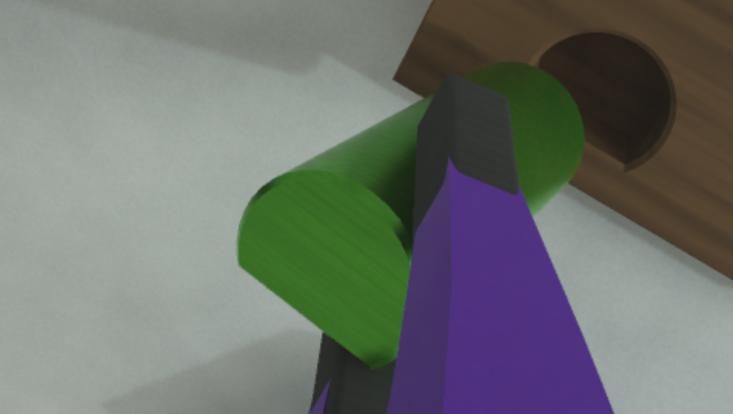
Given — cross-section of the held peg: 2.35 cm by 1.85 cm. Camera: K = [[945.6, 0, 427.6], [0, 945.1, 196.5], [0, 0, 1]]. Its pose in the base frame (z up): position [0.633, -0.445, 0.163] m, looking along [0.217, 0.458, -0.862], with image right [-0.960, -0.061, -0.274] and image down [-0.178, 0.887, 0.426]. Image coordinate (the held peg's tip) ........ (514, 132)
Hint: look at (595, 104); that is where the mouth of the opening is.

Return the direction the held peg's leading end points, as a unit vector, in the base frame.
[-0.16, 0.09, -0.98]

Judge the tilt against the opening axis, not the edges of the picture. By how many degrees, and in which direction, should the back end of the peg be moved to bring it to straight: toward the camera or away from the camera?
2.4°, away from the camera

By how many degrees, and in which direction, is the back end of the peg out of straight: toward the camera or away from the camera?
2.4°, toward the camera

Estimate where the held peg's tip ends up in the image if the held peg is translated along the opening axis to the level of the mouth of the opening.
(523, 116)

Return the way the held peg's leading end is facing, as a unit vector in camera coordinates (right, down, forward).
[0.42, -0.31, 0.85]

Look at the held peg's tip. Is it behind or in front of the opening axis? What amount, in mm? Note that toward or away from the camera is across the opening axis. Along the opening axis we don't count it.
6.9 mm behind

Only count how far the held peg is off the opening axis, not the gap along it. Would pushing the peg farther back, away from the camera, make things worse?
Yes

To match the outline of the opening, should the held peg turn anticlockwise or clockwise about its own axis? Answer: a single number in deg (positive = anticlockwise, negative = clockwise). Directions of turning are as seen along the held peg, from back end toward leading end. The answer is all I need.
0.0

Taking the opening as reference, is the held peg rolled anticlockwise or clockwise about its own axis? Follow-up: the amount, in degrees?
0.0°

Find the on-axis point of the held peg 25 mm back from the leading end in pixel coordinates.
(453, 178)

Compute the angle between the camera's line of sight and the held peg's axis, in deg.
25.0

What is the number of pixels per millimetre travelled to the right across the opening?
6.2

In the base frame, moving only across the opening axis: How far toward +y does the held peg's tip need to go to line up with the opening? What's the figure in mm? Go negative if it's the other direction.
-4.1

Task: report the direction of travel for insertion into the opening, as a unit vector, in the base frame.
[0.00, 0.00, -1.00]
